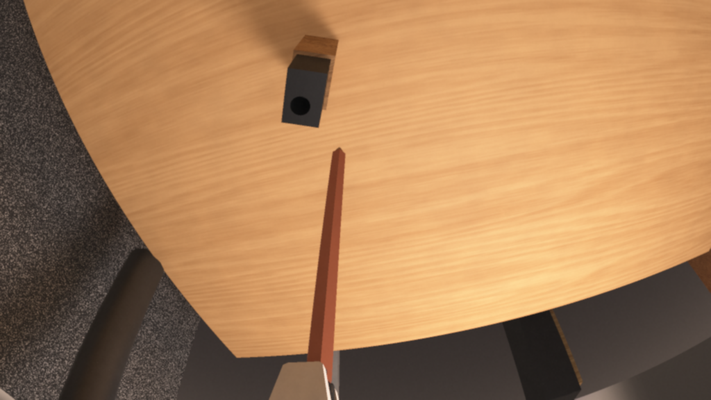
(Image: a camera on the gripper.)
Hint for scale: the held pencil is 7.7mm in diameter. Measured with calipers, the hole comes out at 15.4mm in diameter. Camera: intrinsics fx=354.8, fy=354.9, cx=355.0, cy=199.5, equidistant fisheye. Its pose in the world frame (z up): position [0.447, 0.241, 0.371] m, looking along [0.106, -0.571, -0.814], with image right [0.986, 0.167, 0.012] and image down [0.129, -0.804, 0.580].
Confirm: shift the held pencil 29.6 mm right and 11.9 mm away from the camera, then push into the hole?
No. That move goes the wrong way. Shift the held pencil 29.6 mm left and 11.9 mm away from the camera. Then guide it straight in.
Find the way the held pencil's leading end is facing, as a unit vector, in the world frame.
[0.02, -0.01, -1.00]
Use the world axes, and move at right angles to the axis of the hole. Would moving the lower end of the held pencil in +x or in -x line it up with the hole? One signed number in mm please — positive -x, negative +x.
30.4
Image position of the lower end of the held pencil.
(339, 147)
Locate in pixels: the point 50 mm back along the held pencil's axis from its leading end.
(334, 200)
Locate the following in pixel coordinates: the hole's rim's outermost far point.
(298, 115)
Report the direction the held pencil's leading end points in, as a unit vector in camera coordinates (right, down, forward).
[0.01, -0.57, 0.82]
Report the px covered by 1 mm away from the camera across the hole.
1.2
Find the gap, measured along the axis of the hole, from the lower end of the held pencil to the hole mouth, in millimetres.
78.1 mm
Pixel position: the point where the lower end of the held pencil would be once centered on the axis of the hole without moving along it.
(282, 155)
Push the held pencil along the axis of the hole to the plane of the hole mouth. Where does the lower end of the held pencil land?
(342, 99)
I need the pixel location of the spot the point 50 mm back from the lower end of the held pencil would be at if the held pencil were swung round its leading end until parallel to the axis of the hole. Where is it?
(336, 201)
